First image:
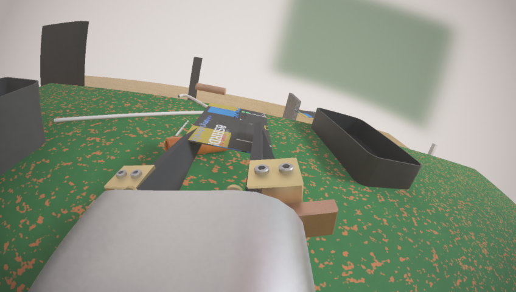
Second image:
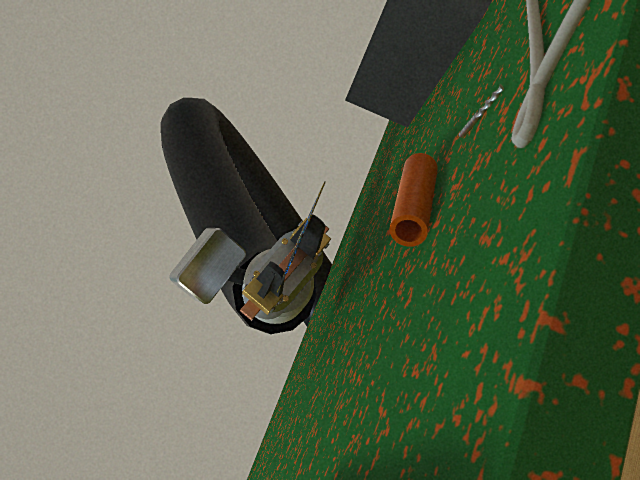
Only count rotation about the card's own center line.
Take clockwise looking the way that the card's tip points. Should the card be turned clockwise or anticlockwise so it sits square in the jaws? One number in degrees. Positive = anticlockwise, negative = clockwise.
17
